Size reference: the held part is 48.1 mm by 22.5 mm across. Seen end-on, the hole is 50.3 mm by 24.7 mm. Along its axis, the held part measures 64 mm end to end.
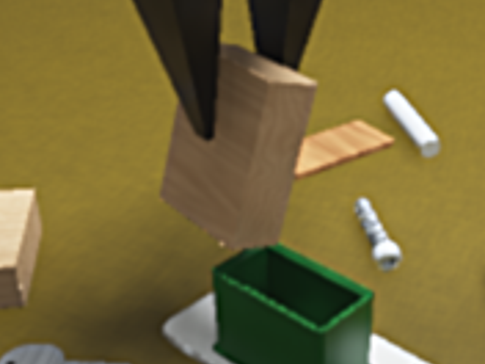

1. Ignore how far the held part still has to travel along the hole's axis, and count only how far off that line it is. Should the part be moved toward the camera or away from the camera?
toward the camera
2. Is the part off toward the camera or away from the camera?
away from the camera
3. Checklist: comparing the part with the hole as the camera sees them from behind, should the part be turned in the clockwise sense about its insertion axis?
No
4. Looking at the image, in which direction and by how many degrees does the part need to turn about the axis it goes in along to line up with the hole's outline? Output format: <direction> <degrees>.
counterclockwise 7.6
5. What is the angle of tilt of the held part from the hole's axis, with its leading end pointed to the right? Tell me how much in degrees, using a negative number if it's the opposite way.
-14.7
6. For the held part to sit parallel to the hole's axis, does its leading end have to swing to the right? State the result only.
yes
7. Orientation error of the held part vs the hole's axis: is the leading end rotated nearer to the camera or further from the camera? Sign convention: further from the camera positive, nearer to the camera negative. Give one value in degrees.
-10.1
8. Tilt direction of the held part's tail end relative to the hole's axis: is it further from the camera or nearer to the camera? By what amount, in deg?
further, 10.1 degrees
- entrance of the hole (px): x=291, y=280
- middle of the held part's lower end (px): x=217, y=221
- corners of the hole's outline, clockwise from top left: x=220, y=268, x=266, y=241, x=364, y=292, x=320, y=324
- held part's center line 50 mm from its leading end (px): x=244, y=98
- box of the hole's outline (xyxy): [220, 241, 364, 324]
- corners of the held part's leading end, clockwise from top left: x=160, y=198, x=204, y=195, x=275, y=245, x=230, y=250
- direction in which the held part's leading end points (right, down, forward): [-0.26, 0.90, 0.35]
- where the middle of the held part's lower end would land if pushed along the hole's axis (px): x=218, y=244
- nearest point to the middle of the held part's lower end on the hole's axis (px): x=291, y=256
